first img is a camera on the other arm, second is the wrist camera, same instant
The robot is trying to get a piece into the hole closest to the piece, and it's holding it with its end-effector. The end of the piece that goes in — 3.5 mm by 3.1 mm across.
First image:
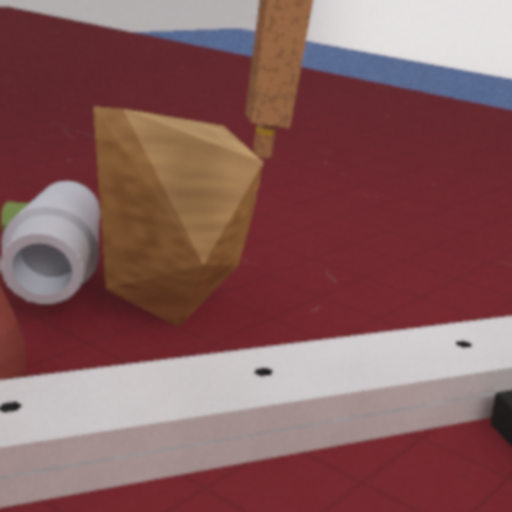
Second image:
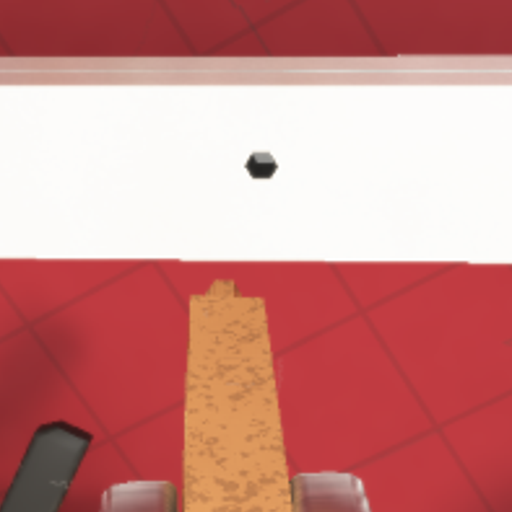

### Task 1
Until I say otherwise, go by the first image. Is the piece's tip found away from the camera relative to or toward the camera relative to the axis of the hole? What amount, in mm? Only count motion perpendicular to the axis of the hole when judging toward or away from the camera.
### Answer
away, 3 mm
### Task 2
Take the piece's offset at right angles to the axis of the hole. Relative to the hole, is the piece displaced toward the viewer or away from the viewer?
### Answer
Away from the viewer
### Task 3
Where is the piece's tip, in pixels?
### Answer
[262, 155]
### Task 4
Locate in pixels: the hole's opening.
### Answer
[263, 371]
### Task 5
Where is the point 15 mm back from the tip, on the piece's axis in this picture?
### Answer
[274, 72]
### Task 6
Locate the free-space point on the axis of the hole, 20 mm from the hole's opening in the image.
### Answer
[264, 281]
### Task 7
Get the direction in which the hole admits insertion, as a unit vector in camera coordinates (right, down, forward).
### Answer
[-0.09, 0.89, 0.44]
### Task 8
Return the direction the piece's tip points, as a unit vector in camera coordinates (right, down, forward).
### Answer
[-0.22, 0.88, 0.43]
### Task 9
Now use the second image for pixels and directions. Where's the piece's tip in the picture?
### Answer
[223, 293]
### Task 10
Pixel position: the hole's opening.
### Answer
[261, 166]
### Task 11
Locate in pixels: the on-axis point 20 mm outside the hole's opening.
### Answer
[246, 229]
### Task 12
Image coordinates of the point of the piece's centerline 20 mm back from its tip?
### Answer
[228, 399]
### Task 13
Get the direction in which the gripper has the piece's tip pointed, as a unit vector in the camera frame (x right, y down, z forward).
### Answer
[-0.04, -0.46, 0.89]
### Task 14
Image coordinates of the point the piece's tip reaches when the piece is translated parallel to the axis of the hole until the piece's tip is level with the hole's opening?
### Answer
[261, 140]
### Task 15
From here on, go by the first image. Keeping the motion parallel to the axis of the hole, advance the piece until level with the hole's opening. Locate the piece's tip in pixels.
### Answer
[259, 364]
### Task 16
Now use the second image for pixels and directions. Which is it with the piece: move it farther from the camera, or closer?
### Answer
Move it farther from the camera, 3 mm.
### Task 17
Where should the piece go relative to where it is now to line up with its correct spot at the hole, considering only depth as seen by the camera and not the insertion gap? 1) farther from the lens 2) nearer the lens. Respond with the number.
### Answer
1
